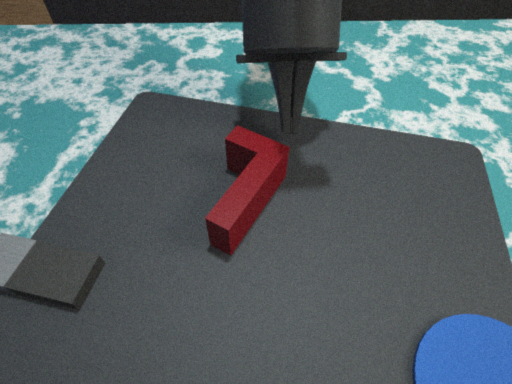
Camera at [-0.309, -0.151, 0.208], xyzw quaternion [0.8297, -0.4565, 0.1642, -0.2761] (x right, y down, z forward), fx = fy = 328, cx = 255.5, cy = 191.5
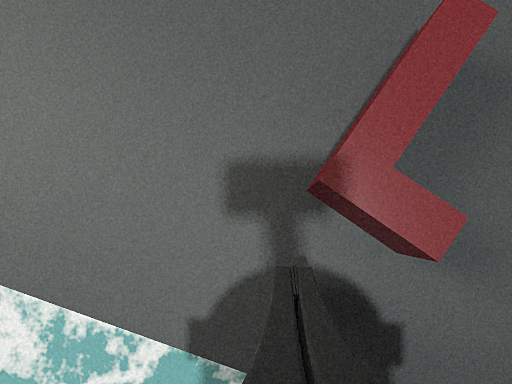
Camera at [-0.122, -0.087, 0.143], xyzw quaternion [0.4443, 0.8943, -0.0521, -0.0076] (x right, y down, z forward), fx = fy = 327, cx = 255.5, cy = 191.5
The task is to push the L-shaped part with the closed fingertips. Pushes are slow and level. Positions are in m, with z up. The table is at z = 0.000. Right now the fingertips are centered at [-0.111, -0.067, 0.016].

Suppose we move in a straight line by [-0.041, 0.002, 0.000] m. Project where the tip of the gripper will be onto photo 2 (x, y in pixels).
[360, 197]

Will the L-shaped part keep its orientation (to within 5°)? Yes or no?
Yes
